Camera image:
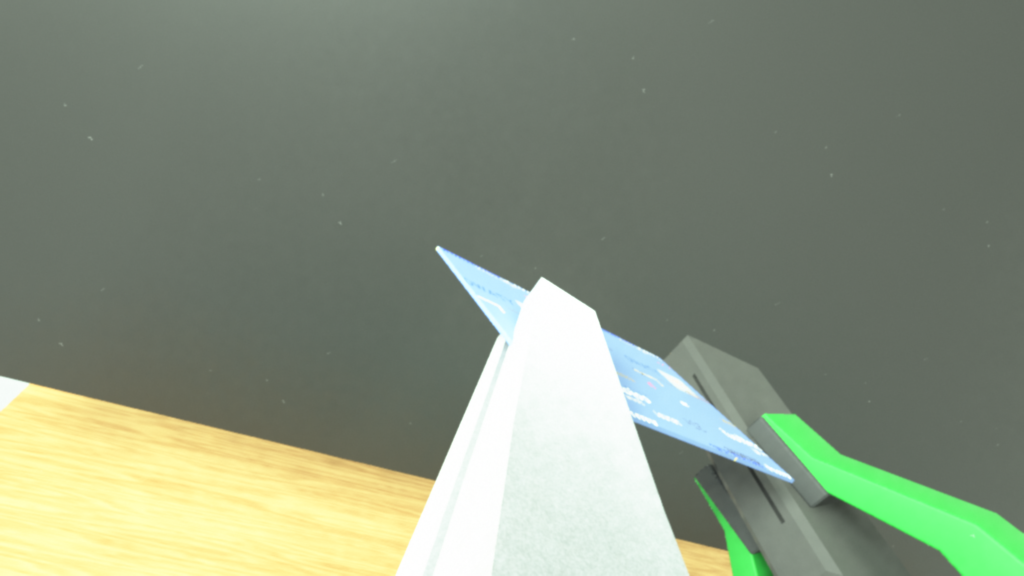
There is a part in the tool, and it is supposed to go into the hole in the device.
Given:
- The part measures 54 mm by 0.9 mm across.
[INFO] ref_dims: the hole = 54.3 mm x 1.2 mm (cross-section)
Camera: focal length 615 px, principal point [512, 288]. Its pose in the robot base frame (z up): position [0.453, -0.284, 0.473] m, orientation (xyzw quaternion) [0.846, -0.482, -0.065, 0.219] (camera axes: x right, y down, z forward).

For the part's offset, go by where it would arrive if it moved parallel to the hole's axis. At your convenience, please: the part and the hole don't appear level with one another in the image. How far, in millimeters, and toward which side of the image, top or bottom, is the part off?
Toward the top, 5 mm
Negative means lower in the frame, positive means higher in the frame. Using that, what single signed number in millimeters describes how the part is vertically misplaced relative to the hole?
+5 mm
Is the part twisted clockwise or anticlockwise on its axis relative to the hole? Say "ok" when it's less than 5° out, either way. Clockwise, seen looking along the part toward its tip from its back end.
Anticlockwise
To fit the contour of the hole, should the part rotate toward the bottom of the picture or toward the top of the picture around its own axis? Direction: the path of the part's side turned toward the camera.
Down
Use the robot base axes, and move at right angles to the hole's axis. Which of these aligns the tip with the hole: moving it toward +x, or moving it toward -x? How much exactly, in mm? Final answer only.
-x, 6 mm
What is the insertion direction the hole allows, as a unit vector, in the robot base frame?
[0.00, -0.99, -0.17]
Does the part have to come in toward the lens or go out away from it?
out
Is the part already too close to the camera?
Yes
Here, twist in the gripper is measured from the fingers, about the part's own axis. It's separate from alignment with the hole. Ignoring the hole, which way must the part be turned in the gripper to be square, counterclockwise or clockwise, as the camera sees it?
It must be turned clockwise in the gripper.
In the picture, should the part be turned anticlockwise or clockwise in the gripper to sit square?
clockwise
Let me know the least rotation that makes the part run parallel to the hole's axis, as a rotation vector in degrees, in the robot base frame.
[-7, -1, 5]
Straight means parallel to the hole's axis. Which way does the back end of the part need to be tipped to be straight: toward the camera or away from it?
The back end needs to be tipped away from the camera.
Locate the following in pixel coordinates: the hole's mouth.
[732, 439]
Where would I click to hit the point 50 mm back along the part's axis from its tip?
[599, 358]
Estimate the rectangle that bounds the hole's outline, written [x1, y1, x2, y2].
[693, 375, 783, 520]
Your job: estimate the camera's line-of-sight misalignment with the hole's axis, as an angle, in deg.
39.8°
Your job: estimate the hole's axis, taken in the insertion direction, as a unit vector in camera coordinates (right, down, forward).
[0.81, 0.36, 0.46]
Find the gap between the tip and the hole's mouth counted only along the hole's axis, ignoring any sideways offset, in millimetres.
13 mm
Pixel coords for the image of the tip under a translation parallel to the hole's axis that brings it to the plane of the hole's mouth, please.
[749, 425]
